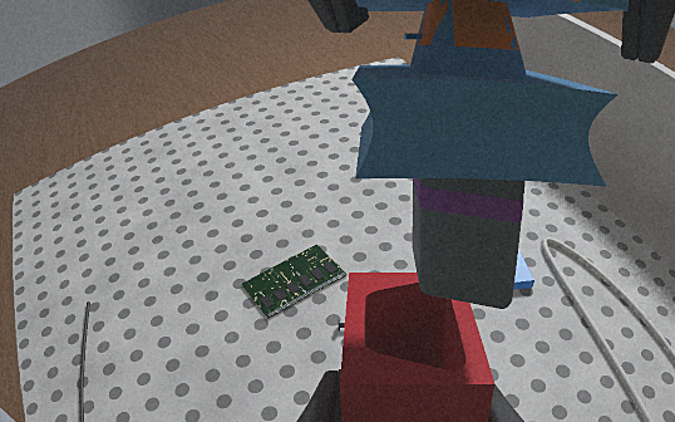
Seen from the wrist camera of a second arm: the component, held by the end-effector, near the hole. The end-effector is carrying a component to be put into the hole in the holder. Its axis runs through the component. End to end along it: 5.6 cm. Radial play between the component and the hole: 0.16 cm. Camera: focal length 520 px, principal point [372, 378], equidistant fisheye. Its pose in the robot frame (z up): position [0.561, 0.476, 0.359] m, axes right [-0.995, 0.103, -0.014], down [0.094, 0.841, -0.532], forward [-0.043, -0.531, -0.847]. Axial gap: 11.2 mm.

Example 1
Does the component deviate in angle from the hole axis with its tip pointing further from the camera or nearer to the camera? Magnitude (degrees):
Nearer, 1 deg
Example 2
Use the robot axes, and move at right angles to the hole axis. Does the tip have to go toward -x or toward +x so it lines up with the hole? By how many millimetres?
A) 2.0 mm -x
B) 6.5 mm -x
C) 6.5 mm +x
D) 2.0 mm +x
C
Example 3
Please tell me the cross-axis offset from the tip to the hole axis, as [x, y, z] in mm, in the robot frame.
[6.5, -3.5, -0.9]
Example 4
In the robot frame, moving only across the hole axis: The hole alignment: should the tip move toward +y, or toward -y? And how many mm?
-y, 3.5 mm
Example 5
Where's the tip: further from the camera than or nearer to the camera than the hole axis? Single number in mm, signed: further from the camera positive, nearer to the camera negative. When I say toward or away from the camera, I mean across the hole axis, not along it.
-2.1
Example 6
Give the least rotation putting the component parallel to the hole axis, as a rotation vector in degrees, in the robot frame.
[-1, -1, 0]
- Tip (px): [455, 270]
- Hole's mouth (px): [410, 318]
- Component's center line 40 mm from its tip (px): [463, 20]
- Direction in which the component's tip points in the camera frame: [0.02, 0.80, 0.60]
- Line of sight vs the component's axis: 65 deg
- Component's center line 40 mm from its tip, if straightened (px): [471, 21]
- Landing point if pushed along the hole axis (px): [450, 327]
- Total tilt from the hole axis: 2 deg
